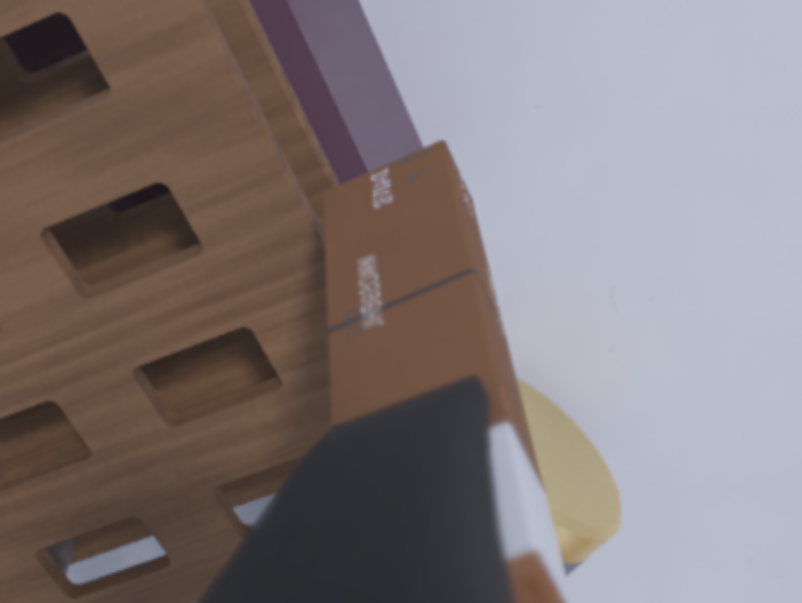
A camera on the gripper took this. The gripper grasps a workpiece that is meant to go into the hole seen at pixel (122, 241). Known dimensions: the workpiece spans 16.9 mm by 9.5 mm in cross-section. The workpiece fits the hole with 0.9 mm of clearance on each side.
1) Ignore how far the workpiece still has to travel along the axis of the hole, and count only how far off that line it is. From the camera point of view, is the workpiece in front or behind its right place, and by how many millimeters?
In front, 15 mm
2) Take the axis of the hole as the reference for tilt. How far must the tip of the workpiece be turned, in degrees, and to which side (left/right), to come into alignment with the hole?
3 degrees, right
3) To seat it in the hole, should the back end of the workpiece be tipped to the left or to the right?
left
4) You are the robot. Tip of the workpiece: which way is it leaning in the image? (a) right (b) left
b
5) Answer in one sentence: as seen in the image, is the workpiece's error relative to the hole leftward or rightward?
Its error is rightward.
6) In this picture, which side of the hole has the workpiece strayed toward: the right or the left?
It has strayed toward the right.
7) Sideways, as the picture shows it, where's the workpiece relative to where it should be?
Too far right
